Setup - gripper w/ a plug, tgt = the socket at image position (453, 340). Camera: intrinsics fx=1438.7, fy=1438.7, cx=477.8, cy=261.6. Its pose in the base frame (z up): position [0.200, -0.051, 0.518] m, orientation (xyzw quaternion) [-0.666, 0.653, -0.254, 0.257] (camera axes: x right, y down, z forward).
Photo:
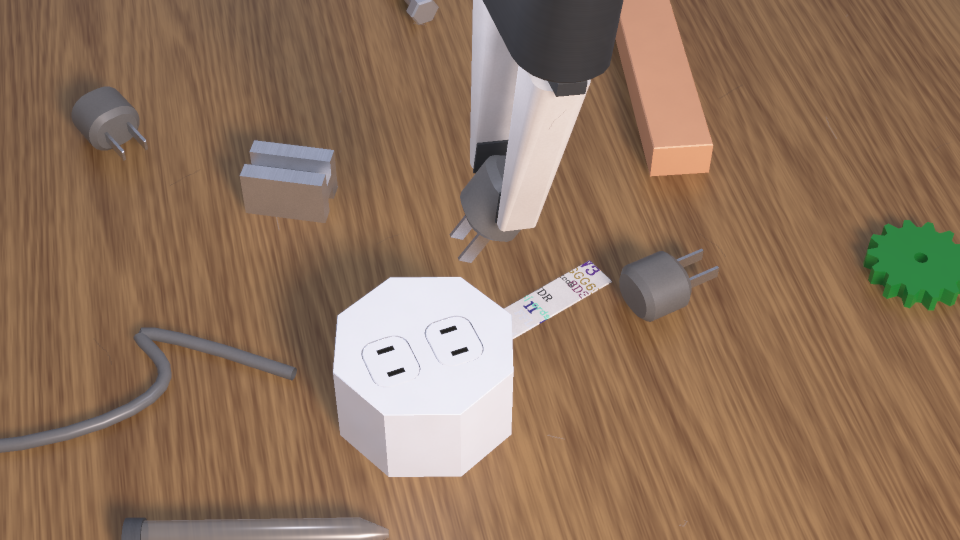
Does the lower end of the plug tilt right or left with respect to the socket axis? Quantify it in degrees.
Left, 32 degrees
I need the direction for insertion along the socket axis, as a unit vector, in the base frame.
[0.00, 0.00, -1.00]
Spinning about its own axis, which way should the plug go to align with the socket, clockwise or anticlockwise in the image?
It should go anticlockwise.
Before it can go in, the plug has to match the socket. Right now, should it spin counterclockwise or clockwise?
counterclockwise
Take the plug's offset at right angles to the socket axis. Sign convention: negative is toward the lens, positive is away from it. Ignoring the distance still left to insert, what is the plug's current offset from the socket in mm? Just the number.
13.8
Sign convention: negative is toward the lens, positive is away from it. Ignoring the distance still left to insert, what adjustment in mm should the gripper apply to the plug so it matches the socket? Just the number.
-13.8
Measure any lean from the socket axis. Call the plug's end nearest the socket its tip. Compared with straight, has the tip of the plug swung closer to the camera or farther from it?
closer
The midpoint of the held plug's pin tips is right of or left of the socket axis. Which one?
Right
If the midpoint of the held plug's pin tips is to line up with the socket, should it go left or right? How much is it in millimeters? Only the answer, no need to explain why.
Left, 2.9 mm
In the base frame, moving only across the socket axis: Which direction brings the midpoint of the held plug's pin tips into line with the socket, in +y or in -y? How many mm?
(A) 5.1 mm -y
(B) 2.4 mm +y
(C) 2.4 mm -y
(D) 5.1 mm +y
B
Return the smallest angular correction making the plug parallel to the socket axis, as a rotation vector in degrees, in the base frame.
[-32, -6, 0]
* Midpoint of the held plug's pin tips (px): [459, 249]
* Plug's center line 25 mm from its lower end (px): [492, 209]
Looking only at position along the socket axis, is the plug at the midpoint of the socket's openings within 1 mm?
No
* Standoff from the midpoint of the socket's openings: 42.1 mm
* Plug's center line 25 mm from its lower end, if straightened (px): [459, 206]
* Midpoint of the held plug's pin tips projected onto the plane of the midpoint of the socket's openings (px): [460, 315]
